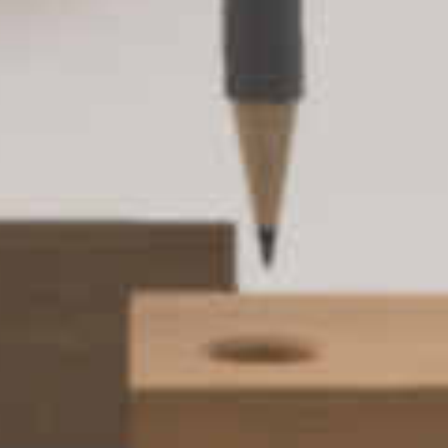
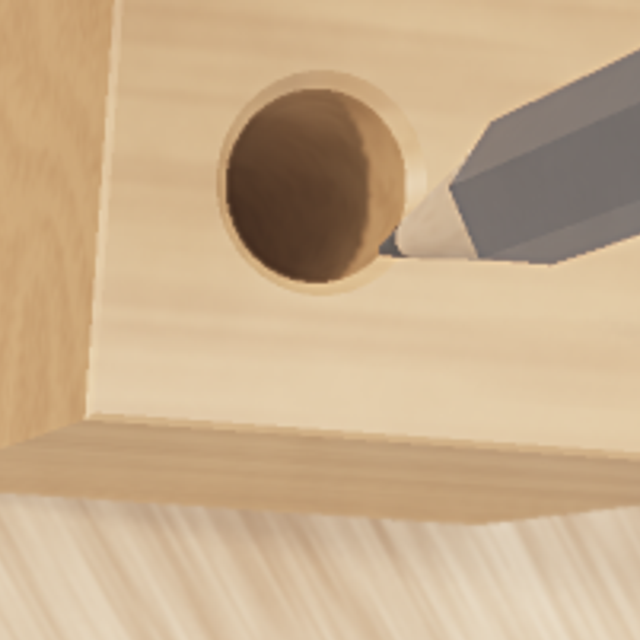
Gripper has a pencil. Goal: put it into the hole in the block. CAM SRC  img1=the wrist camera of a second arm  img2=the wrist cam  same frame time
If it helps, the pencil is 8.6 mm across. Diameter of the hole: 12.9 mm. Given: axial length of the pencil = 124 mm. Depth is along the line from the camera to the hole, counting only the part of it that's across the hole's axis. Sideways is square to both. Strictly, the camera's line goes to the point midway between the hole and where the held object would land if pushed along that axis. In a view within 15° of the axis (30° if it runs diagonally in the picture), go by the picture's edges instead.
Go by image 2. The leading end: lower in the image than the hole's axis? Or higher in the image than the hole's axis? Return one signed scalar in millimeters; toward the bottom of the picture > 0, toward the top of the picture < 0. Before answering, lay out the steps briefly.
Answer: Leading end at (384,249), hole at (322,183)
Gap along the axis ≈ 10.6 mm
Pushed straight in, it lands at (318,276)
Its miss has a component of 83.5 px toward the bottom of the picture
Scale that way ≈ 15.06 px/mm
Offset = 83.5 / 15.06 = 5.5 mm
Answer: +5.5

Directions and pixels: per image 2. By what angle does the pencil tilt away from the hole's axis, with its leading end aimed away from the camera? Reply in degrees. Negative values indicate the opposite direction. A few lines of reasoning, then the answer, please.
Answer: If it were straight, the pencil would be seen about 25° from end-on
It's seen about 25° from end-on
Its back end leans 25 - 25 = 0°
Answer: 0
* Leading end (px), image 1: (267,267)
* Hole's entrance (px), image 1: (264,350)
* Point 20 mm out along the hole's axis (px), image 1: (260,172)
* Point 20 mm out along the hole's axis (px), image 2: (455,115)
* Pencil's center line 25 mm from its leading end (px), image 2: (583,168)
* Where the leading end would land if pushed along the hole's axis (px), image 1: (269,362)
